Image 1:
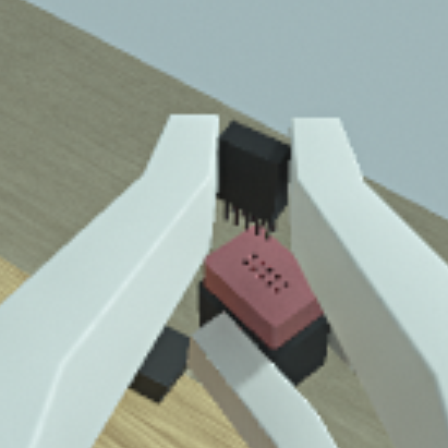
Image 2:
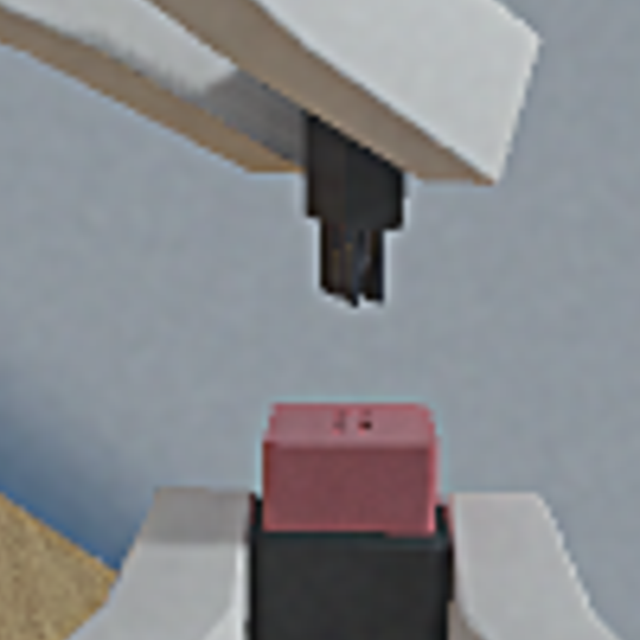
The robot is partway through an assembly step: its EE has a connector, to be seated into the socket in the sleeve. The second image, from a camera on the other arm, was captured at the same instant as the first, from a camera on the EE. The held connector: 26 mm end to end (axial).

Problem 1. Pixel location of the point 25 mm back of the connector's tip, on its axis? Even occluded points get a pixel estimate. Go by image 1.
(254, 143)
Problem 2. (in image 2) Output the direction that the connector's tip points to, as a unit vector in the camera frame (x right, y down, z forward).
[-0.02, 0.96, 0.28]
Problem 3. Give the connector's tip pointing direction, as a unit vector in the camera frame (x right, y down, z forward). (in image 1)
[-0.03, 0.69, 0.72]
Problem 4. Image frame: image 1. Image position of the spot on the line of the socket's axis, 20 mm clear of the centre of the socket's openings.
(268, 212)
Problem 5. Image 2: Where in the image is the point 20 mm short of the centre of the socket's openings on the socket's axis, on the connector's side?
(355, 218)
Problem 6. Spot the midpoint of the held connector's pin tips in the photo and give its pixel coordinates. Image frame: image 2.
(350, 297)
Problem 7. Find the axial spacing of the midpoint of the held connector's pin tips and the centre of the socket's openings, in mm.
11.9 mm
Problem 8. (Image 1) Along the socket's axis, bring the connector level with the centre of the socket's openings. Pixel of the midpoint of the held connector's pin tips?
(248, 260)
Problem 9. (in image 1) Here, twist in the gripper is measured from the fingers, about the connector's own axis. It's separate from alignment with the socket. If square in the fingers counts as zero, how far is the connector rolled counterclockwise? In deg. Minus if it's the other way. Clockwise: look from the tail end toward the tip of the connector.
-29
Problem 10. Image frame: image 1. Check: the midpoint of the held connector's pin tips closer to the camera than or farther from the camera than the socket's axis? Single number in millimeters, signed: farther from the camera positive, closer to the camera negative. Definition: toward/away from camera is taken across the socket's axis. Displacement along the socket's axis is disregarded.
+3.4
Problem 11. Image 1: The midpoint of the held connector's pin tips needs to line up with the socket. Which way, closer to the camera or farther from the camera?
closer
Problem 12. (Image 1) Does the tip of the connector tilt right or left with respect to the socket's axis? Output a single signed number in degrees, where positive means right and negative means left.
-1
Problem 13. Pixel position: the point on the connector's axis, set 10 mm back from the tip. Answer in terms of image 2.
(352, 196)
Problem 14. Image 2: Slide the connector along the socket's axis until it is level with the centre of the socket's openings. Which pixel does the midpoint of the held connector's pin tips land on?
(348, 414)
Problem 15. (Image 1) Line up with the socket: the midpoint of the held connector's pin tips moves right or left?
right
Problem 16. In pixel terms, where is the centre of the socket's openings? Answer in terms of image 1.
(265, 273)
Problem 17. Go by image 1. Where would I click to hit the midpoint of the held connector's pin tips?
(249, 225)
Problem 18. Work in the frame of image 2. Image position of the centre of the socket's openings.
(351, 422)
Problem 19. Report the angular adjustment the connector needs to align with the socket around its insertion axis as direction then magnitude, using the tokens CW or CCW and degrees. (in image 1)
CW 18
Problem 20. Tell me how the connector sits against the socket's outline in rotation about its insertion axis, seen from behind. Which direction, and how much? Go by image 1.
Counterclockwise, 18 degrees
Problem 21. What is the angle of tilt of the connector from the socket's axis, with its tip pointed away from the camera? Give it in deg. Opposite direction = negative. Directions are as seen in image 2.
+2
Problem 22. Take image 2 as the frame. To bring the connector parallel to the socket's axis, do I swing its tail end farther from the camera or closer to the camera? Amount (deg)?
farther, 2°
